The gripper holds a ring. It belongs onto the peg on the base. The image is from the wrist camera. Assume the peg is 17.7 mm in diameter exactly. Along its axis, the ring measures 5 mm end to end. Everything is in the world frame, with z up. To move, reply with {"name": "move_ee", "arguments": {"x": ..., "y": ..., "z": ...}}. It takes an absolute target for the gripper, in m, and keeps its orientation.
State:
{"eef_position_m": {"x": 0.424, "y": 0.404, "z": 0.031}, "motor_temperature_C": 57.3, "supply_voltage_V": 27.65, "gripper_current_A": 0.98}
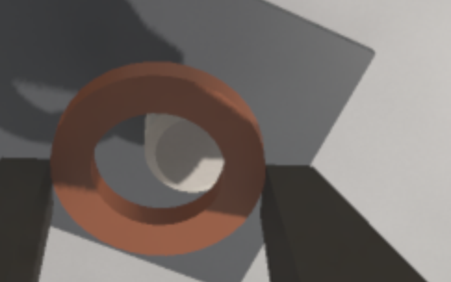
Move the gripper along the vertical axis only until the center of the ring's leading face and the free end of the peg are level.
{"name": "move_ee", "arguments": {"x": 0.424, "y": 0.404, "z": 0.021}}
